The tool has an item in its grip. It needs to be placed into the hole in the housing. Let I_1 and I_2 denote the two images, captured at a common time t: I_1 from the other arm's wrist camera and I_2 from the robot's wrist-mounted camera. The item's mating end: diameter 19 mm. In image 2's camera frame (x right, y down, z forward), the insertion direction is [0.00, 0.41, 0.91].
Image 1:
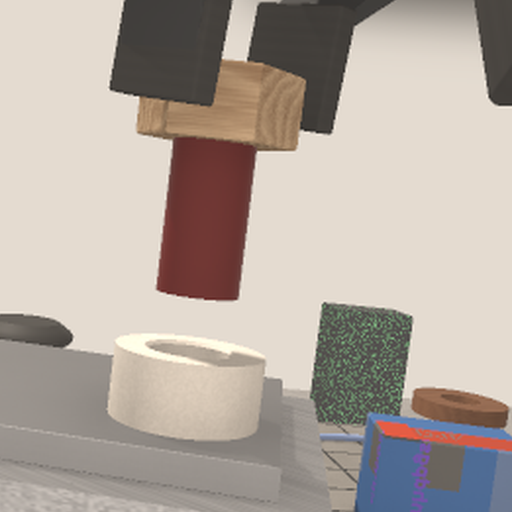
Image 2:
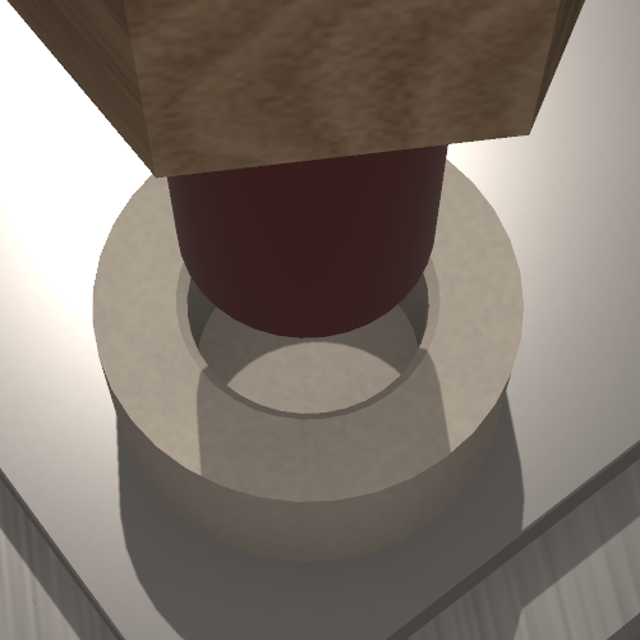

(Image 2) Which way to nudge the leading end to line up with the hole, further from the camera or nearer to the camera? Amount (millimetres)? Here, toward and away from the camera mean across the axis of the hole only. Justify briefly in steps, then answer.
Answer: Image 2: leading end at (306, 220), hole at (308, 296)
Image 1: leading end at (197, 293), hole at (190, 349)
Let g be the gap along the axis, d the offset away from image 2's camera, and s the offset to the right in image 2
s ≈ -0.1 mm
In image 2 it looks 5.6 mm out along the axis: 0.44 g + 0.9 d = 5.6
In image 1 it looks 12.6 mm out along the axis: 0.98 g + 0.12 d + 0.13 s = 12.6
Solving: g = 12.9 mm, d = -0.1 mm
=> 0.1 mm further
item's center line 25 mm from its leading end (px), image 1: (210, 184)
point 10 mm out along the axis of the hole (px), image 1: (195, 306)
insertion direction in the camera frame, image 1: [-0.12, 0.99, 0.07]
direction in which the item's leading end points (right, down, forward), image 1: [-0.12, 0.99, 0.07]
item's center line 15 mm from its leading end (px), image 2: (304, 107)
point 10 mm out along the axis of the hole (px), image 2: (307, 237)
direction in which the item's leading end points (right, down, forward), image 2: [0.00, 0.41, 0.91]
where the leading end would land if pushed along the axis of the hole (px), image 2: (306, 297)
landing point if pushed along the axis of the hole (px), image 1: (190, 349)
